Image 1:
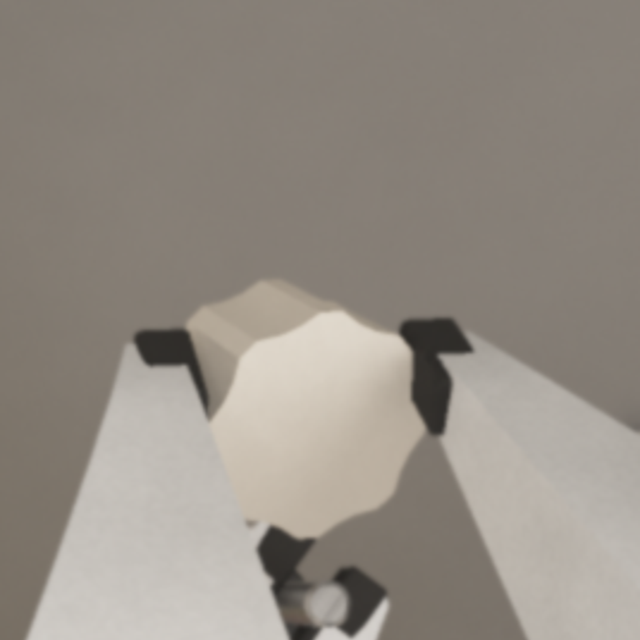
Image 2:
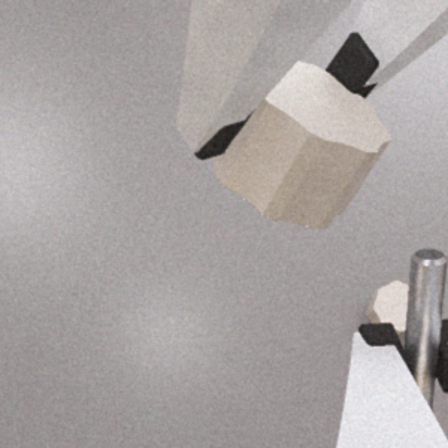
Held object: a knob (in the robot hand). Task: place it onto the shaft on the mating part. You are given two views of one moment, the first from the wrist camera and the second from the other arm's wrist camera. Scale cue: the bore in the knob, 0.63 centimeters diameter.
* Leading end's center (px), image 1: (260, 385)
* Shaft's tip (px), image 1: (328, 604)
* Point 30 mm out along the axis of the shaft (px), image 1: (398, 607)
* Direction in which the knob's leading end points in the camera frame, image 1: [-0.26, -0.30, 0.92]
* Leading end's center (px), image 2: (274, 178)
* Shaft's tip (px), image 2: (429, 254)
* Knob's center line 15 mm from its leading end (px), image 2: (315, 105)
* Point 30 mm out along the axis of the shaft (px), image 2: (446, 63)
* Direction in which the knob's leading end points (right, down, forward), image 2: [-0.43, 0.66, 0.62]
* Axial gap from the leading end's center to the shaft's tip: 0.9 cm
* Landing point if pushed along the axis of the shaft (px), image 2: (275, 227)
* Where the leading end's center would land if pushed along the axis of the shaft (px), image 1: (247, 396)
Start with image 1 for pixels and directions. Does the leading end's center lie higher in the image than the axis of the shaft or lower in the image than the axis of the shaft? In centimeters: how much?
Higher, 2.7 cm
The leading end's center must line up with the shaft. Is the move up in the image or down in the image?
Down
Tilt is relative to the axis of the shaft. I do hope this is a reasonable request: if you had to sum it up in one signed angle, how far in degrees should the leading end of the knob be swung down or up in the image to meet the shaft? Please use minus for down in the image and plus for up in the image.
-26°
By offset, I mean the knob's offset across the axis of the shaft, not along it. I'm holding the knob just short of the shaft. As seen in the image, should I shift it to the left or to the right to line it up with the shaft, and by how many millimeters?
To the right, 10 mm
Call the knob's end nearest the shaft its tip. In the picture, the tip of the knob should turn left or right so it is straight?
right
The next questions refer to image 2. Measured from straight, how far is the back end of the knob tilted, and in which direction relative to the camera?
8°, toward the camera
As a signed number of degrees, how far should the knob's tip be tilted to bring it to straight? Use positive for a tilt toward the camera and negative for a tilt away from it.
+8°
